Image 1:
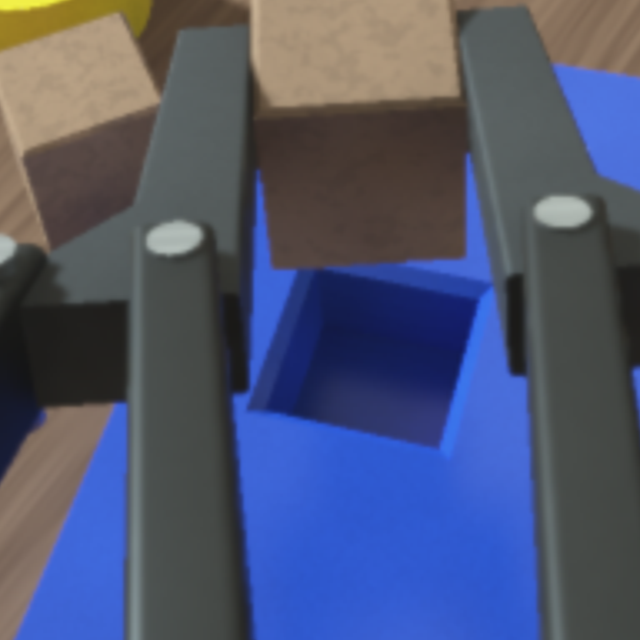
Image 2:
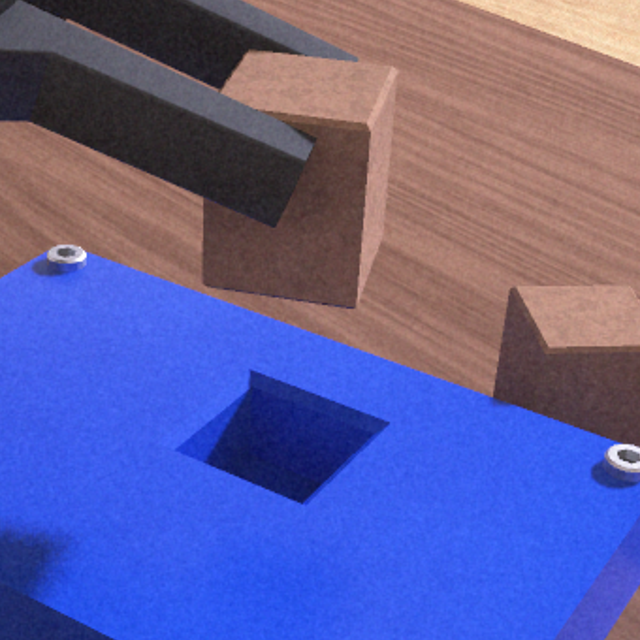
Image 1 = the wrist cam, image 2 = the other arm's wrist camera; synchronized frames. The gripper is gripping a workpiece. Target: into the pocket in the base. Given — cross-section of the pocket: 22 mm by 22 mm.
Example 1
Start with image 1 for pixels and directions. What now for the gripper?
Twist the workpiece 19 degrees clockwise, as seen from its back end. Move the workpiece 1.1 mm towards the camera. Then slide it straight in.

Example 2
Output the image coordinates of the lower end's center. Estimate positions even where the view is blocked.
[363, 192]

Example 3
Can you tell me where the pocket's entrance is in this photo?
[373, 346]

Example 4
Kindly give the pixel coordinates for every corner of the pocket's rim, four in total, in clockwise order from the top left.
[314, 259], [480, 291], [439, 442], [263, 403]

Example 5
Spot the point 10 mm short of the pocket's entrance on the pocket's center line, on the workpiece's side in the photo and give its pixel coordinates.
[369, 299]

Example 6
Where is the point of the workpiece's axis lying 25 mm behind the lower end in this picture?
[355, 39]

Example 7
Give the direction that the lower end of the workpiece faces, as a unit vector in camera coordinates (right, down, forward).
[0.05, 0.71, 0.70]

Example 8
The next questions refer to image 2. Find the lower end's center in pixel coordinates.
[295, 263]

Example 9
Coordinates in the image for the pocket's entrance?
[275, 432]

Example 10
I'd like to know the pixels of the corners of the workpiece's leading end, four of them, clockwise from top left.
[243, 222], [376, 241], [351, 309], [208, 287]

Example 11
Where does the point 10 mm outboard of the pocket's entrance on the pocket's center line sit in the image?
[279, 376]

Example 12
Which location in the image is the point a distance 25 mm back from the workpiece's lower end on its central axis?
[304, 95]

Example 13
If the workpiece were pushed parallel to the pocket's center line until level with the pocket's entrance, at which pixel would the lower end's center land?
[282, 435]

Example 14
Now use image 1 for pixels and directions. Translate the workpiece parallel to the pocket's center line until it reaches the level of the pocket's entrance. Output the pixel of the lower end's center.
[376, 338]

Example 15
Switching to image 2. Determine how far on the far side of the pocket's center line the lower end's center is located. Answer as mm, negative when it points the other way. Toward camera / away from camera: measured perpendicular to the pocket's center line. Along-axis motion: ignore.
-0.6
